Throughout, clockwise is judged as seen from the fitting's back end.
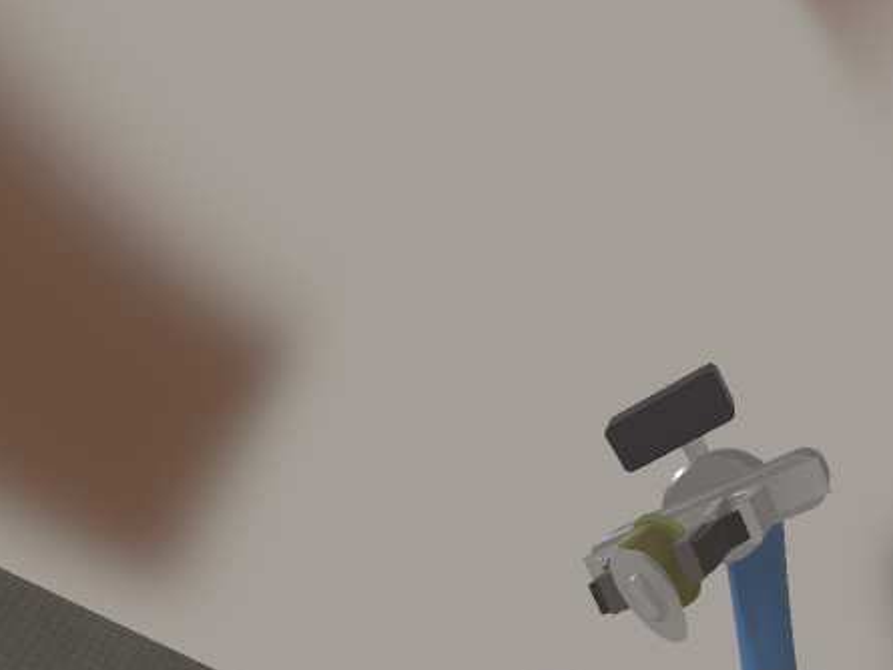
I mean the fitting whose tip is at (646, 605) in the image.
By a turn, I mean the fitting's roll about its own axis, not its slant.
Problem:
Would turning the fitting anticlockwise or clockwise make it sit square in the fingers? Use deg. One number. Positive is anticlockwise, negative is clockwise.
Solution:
8
